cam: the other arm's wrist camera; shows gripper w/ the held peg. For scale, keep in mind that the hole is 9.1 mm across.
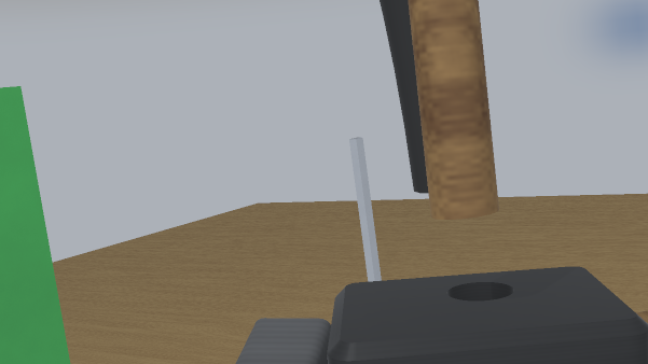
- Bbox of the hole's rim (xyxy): [447, 282, 514, 300]

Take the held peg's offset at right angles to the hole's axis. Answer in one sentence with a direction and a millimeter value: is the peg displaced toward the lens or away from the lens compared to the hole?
It is displaced 8.5 mm toward the lens.

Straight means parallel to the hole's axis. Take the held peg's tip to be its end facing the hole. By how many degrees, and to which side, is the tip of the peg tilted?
4° to the right

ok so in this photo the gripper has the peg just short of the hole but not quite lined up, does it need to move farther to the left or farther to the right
farther to the right

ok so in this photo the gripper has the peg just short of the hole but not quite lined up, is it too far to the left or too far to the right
too far to the left
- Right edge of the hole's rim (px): [514, 289]
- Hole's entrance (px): [480, 291]
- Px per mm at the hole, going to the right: 7.4
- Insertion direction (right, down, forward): [0.04, 0.99, 0.10]
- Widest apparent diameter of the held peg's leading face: 68 px
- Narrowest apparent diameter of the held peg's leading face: 10 px
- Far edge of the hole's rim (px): [480, 282]
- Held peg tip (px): [465, 213]
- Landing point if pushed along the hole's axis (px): [469, 310]
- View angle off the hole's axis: 74°

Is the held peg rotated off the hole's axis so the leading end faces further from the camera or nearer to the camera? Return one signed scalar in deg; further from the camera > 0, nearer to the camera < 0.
-2

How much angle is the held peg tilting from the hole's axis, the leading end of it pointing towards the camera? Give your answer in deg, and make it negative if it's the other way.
2
